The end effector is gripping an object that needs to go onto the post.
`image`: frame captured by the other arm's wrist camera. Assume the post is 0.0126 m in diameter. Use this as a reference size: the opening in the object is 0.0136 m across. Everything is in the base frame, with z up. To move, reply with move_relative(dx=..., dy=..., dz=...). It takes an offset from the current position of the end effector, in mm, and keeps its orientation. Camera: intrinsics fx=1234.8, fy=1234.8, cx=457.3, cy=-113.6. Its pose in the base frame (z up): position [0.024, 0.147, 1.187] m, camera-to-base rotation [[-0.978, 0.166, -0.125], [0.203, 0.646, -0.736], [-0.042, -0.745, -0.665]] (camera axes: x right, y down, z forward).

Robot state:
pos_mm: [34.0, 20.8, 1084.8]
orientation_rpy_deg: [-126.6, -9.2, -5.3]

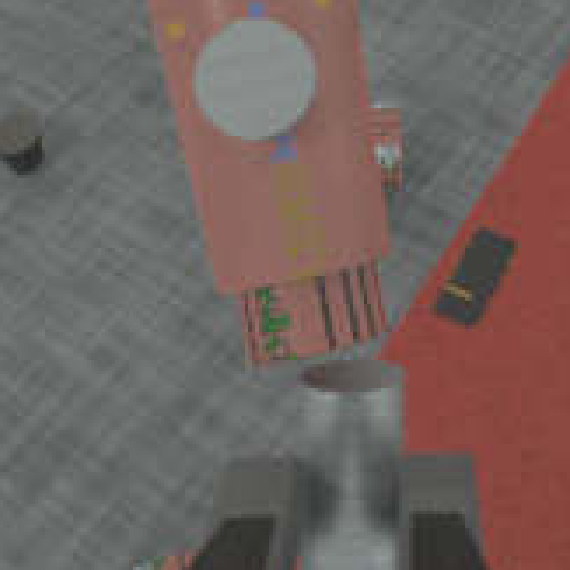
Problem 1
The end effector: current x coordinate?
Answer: 34.0 mm
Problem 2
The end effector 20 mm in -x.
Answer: move_relative(dx=-20.0, dy=0.0, dz=0.0)
